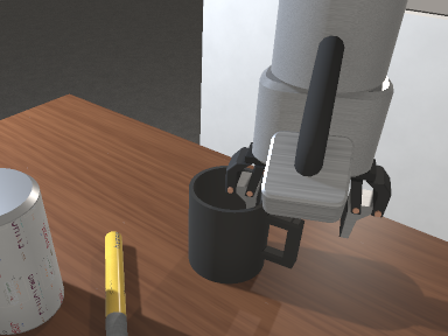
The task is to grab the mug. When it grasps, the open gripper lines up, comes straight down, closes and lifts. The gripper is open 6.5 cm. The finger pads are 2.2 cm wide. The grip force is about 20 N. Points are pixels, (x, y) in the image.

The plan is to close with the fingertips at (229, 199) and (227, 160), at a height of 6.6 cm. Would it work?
Yes.
